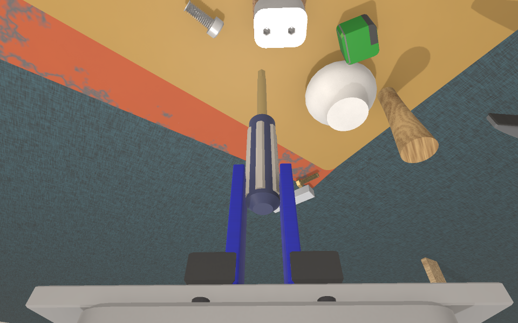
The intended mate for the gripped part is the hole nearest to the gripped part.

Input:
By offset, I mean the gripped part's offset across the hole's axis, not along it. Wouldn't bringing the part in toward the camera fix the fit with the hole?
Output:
No

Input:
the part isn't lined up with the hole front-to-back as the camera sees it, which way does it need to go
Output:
back, away from the camera

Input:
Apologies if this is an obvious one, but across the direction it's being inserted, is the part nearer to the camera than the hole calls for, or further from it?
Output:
nearer

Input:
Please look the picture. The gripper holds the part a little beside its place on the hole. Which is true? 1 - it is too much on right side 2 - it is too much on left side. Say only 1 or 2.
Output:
2

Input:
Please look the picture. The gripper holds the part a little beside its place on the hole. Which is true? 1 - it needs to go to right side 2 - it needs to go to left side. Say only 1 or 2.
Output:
1
